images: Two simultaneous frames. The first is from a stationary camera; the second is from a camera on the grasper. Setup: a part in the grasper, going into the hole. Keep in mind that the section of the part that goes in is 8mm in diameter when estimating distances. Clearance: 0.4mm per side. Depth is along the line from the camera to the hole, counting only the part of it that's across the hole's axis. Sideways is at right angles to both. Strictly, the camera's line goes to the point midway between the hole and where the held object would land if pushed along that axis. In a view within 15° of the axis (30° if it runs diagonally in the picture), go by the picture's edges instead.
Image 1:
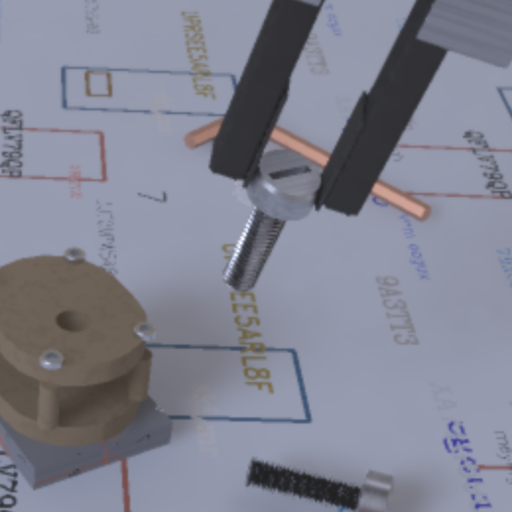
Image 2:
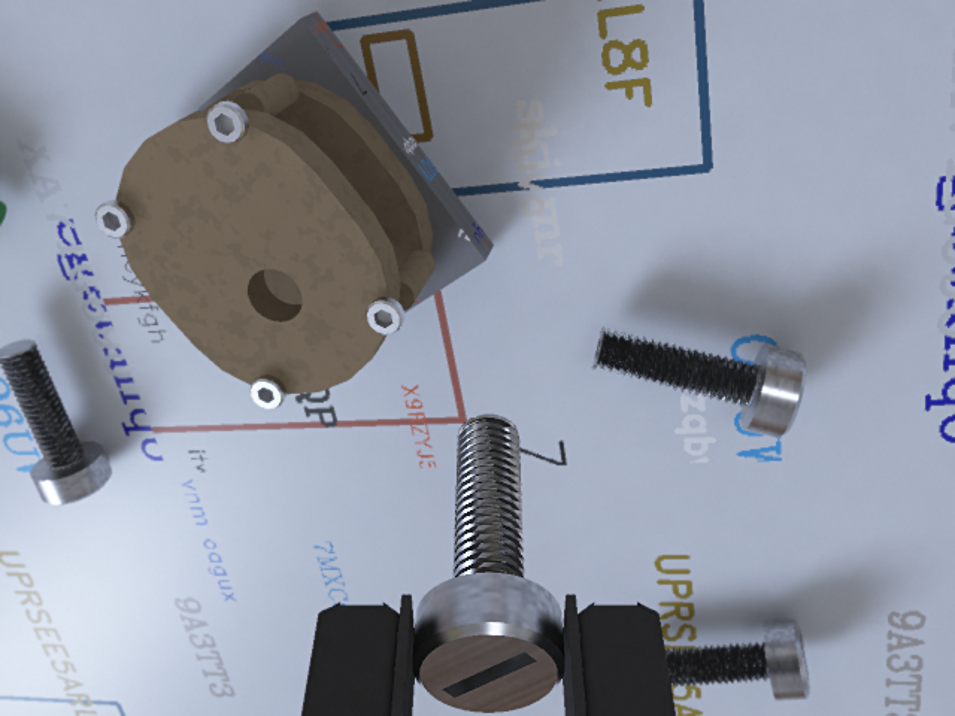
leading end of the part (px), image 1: (238, 279)
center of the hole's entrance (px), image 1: (73, 320)
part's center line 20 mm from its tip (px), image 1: (267, 219)
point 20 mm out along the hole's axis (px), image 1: (78, 252)
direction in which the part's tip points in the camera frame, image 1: [-0.24, 0.60, 0.77]
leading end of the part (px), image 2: (488, 435)
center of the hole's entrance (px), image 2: (274, 295)
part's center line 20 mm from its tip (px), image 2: (488, 560)
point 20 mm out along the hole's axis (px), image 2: (215, 358)
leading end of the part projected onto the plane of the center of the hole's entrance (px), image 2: (519, 352)
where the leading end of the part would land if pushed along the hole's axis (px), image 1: (226, 356)
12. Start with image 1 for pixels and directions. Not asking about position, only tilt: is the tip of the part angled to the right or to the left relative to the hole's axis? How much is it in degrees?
11° left
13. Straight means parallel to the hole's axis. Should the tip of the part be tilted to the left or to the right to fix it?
The tip should be tilted to the right.
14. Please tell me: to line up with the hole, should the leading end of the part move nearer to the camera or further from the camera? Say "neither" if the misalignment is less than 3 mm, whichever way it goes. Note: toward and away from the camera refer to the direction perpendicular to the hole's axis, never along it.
further
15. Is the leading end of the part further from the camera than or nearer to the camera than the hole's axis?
nearer
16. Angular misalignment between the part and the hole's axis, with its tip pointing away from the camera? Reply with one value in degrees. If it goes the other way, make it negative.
11
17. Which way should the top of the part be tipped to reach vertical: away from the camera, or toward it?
away
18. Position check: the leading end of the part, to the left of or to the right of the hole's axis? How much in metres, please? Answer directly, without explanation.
0.0373 m right
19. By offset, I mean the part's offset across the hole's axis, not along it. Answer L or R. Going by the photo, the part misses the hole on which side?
R
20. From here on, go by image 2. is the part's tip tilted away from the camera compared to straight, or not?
no
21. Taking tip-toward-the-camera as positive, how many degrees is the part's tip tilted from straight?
3 degrees
